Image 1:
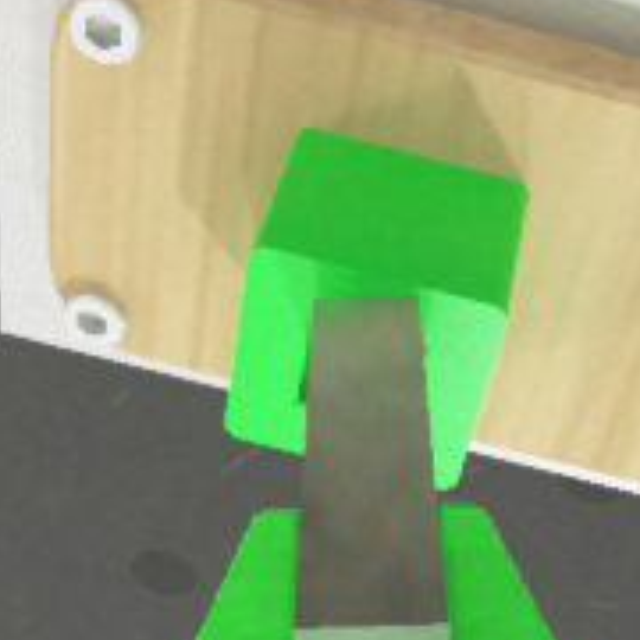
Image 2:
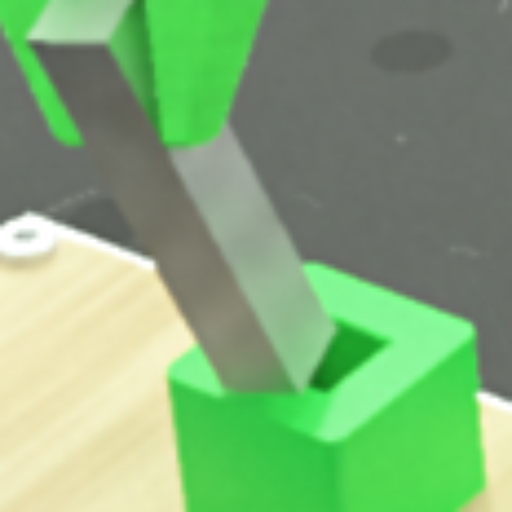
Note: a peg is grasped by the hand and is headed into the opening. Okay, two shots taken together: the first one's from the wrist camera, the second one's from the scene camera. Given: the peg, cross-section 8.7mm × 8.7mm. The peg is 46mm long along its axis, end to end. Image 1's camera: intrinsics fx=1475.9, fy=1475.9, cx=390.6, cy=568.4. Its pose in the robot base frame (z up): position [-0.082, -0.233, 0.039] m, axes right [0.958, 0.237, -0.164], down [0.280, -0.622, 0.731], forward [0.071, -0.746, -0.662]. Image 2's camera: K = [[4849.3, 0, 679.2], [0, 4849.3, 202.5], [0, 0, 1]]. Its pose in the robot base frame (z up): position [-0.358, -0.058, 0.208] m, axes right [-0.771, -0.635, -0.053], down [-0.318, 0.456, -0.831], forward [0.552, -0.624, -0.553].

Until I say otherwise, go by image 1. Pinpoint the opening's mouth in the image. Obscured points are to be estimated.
(358, 375)
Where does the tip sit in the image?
(367, 345)
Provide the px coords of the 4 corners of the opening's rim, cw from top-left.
(311, 318), (424, 347), (402, 430), (295, 403)
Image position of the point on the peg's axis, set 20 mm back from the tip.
(369, 464)
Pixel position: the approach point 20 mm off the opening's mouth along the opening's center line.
(312, 541)
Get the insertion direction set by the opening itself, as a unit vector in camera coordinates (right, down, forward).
[0.16, -0.73, 0.66]
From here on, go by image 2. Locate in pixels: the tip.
(279, 359)
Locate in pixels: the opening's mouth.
(319, 350)
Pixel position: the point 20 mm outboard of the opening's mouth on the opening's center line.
(299, 175)
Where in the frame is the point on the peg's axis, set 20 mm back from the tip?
(199, 212)
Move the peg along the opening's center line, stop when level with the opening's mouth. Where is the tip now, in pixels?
(281, 376)
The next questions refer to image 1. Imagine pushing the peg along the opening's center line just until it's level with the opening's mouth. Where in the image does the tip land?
(371, 330)
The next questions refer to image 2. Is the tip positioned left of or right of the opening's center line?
left
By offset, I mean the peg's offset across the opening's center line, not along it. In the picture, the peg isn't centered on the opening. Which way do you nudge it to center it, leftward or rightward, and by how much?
Rightward, 3.8 mm
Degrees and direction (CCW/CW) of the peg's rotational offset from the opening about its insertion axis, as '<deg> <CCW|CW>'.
13 CCW
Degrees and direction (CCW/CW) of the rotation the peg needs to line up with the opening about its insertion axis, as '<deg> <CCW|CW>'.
13 CW
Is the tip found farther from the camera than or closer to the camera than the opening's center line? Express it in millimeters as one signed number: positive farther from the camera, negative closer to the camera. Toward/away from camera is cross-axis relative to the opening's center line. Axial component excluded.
-3.6
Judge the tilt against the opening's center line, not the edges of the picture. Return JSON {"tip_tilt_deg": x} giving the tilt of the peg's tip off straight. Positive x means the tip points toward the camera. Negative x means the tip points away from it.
{"tip_tilt_deg": -6}
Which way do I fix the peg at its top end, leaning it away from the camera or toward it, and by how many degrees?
Away from the camera, 6°
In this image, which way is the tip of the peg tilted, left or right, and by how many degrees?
Right, 17 degrees
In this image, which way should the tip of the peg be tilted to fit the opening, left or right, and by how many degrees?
Left, 17 degrees
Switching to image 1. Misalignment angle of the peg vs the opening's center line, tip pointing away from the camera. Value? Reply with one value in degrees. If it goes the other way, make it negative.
16
